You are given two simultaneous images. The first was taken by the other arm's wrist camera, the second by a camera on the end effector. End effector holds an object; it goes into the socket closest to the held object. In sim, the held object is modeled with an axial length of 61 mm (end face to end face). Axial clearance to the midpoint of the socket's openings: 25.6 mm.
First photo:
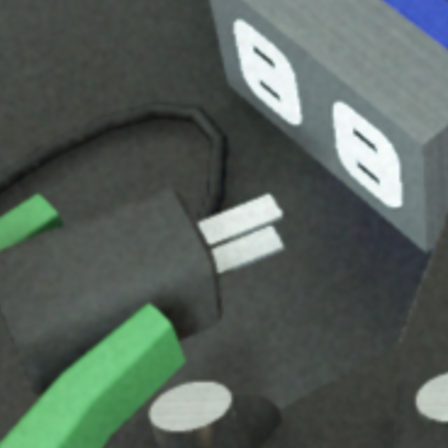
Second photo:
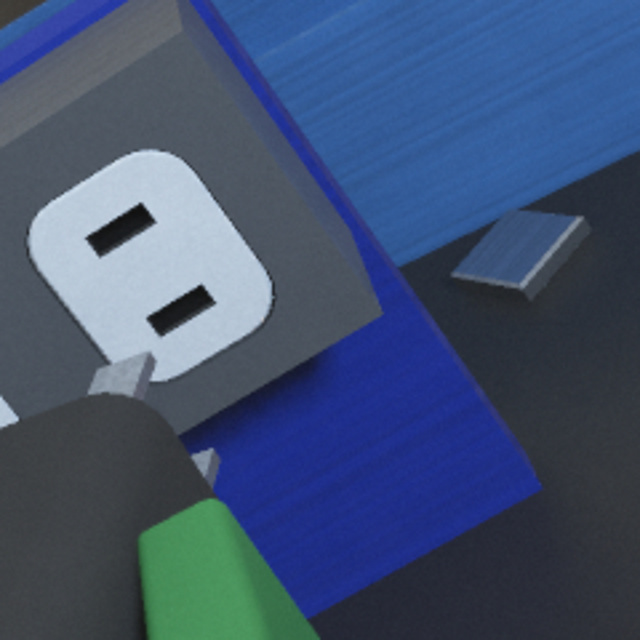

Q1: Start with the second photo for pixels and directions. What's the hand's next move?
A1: Tilt the object's back end 16 degrees right and 4 degrees toward the camera, pivoting on its tip. Twist it 3 degrees counterclockwise, as seen from its back end. Move the object 0.7 mm right and 2.7 mm toward the camera. Then slide it straight in.
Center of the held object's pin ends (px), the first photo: x=278, y=221
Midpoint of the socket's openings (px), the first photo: x=366, y=156
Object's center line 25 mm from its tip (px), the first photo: x=173, y=264
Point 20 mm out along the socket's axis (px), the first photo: x=301, y=206
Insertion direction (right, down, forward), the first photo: [0.69, -0.57, 0.44]
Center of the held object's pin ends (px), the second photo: x=159, y=412
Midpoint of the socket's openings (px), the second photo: x=151, y=270
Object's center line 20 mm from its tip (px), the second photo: x=114, y=548
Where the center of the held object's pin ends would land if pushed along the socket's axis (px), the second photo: x=147, y=292
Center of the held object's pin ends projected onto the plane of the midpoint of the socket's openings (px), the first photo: x=361, y=157
